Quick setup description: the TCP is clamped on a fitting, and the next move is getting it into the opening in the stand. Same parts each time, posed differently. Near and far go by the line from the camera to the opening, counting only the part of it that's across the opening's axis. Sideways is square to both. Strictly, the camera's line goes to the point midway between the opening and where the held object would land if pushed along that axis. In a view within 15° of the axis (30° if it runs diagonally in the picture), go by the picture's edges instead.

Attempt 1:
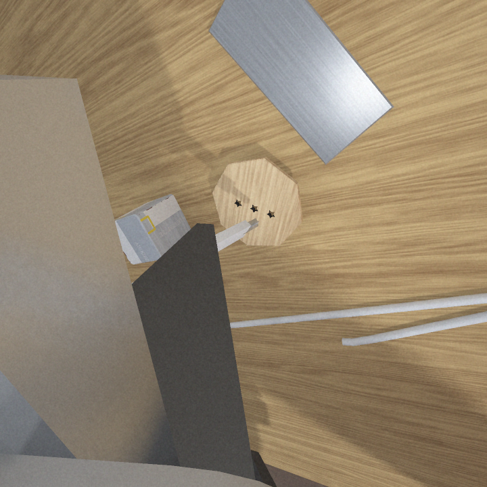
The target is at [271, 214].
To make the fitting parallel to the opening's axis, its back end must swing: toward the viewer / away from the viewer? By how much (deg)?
away, 2 degrees
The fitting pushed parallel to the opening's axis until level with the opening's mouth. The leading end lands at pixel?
[264, 212]
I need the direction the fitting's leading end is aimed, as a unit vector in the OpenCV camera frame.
[0.53, -0.33, 0.78]
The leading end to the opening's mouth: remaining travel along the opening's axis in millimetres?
11.4 mm

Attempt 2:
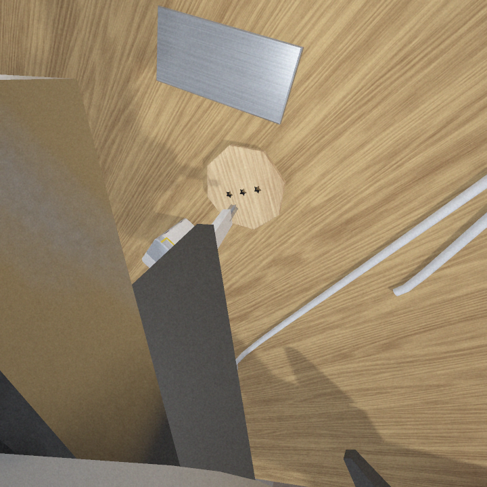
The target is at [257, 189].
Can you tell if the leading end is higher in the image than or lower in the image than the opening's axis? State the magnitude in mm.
lower, 0.6 mm
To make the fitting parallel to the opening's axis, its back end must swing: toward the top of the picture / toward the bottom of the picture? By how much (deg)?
0 degrees
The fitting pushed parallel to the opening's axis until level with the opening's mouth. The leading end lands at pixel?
[253, 190]
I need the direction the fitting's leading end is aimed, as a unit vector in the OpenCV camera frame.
[0.24, -0.52, 0.82]
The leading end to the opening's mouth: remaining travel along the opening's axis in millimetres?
25.0 mm

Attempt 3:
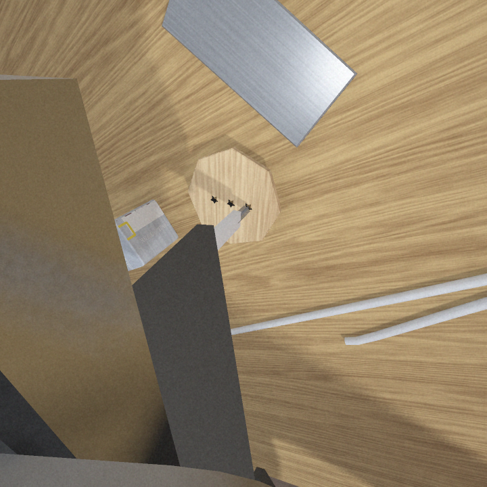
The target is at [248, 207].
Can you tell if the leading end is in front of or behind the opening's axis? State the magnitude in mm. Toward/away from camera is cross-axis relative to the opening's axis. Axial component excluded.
0.0 mm
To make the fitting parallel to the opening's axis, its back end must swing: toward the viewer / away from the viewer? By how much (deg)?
0 degrees
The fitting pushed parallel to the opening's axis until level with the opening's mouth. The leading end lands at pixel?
[248, 207]
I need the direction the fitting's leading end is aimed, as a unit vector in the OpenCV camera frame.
[0.40, -0.49, 0.77]
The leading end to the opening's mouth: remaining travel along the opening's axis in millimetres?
2.0 mm

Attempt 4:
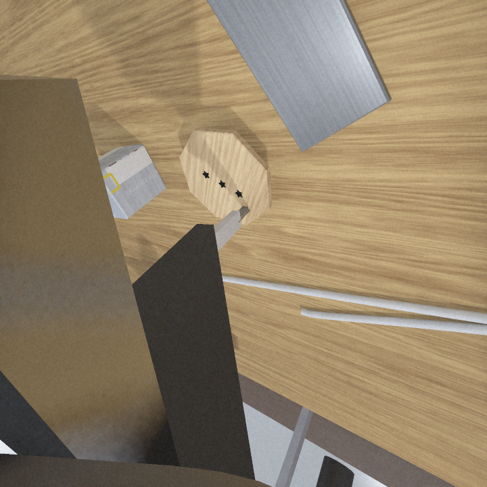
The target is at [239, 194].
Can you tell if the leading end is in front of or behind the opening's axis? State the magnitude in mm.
behind, 3.5 mm
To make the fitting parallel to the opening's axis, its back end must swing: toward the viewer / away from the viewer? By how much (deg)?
away, 15 degrees
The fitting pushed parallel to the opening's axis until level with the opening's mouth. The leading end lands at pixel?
[247, 208]
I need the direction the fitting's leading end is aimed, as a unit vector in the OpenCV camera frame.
[0.40, -0.49, 0.77]
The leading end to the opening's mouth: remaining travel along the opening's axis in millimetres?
0.7 mm

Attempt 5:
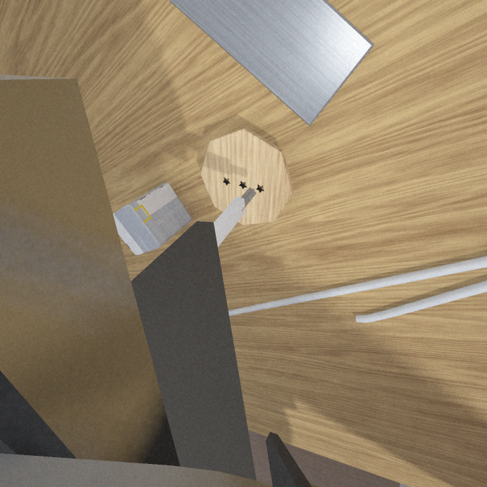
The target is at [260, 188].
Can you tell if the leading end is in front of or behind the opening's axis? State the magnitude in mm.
in front, 2.9 mm
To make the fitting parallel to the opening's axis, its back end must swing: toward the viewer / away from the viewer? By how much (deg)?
toward, 10 degrees
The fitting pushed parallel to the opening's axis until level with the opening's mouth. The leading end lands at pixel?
[261, 182]
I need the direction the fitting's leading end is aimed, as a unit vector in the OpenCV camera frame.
[0.47, -0.66, 0.58]
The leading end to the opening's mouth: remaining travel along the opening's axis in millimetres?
10.2 mm

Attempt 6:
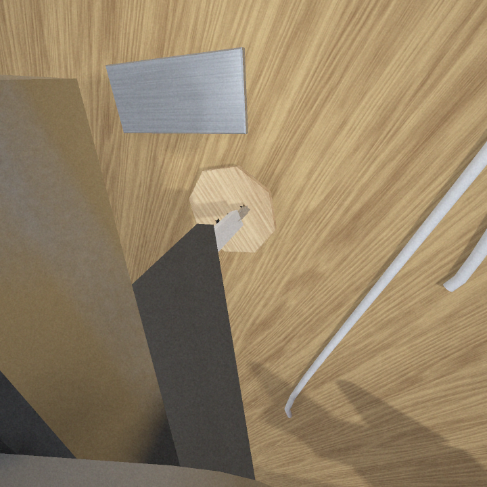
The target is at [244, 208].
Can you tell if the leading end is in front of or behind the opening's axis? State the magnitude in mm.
in front, 3.8 mm
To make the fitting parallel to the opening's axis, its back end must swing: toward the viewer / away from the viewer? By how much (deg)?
0 degrees
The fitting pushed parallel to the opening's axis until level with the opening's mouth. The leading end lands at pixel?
[250, 205]
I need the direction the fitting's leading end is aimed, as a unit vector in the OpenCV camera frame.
[0.40, -0.49, 0.77]
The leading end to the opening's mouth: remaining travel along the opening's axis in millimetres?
4.6 mm

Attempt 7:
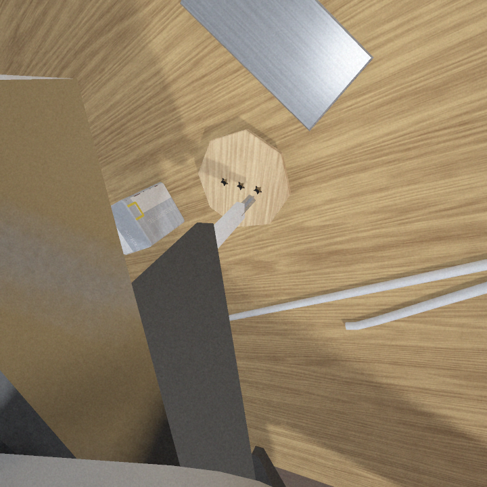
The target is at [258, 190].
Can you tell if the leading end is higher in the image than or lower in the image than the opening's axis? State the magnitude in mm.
lower, 0.1 mm
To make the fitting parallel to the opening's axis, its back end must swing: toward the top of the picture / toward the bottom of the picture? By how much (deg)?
up, 9 degrees
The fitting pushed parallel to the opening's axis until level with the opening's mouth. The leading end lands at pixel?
[260, 190]
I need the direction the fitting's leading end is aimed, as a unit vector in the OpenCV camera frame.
[0.47, -0.60, 0.65]
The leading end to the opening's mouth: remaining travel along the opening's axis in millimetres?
10.4 mm

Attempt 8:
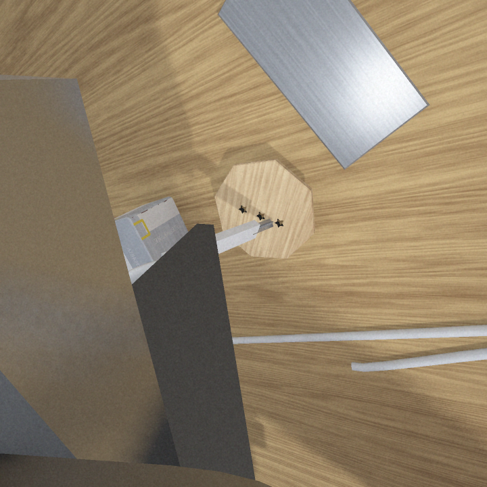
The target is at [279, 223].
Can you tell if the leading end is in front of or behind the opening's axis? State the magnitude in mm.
behind, 2.2 mm
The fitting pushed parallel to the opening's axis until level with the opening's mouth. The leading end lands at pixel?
[271, 222]
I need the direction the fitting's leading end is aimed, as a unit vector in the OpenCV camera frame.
[0.70, -0.30, 0.64]
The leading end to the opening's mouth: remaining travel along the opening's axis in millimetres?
0.9 mm
